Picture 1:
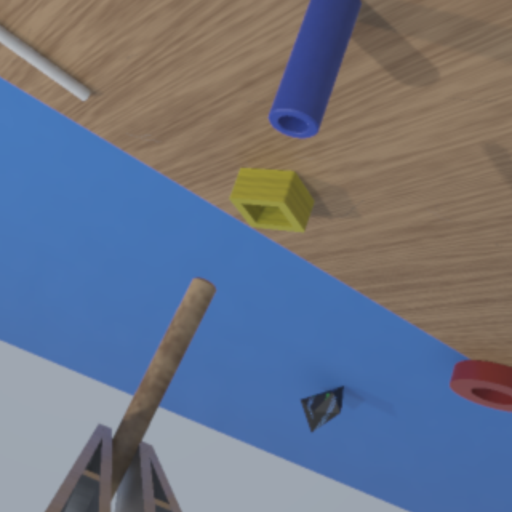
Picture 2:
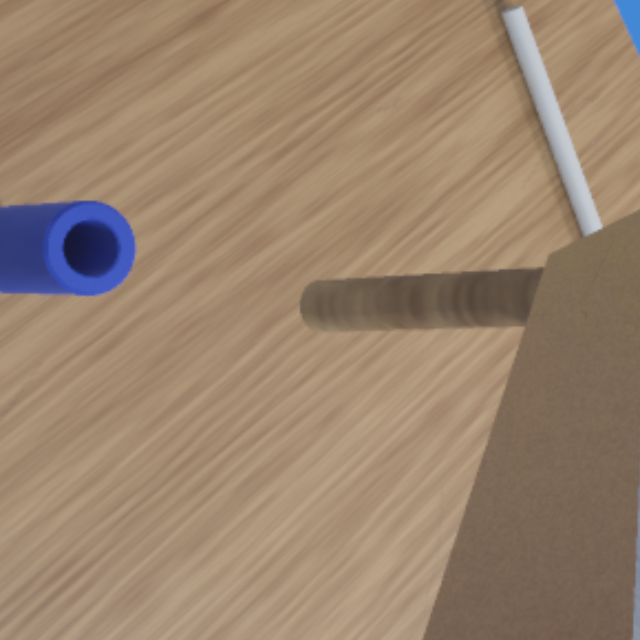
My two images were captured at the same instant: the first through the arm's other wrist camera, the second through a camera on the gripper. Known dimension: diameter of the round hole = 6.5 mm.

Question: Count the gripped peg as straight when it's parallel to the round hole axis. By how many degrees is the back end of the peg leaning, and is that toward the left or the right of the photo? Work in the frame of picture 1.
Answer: 6.6°, toward the left.
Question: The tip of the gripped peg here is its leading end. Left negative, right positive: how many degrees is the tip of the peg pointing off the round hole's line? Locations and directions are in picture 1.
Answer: 6.6°
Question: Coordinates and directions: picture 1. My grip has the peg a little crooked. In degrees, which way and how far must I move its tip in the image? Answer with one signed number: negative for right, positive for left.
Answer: 6.6°
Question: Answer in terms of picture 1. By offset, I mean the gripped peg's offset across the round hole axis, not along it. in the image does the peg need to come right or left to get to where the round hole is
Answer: right
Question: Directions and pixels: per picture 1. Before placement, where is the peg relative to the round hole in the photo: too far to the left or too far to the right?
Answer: It's too far to the left.
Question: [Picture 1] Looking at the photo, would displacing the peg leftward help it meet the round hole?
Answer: No
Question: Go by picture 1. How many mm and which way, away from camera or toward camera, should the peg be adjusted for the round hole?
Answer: 3.9 mm away from the camera.
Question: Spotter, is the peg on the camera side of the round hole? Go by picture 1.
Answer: Yes
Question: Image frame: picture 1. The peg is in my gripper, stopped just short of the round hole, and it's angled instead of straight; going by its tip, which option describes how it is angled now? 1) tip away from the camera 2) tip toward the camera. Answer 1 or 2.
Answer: 2
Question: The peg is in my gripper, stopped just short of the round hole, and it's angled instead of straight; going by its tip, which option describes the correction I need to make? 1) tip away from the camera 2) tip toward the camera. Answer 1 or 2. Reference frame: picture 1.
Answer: 1
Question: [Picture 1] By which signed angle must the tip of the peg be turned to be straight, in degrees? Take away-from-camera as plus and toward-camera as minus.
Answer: +6.1°
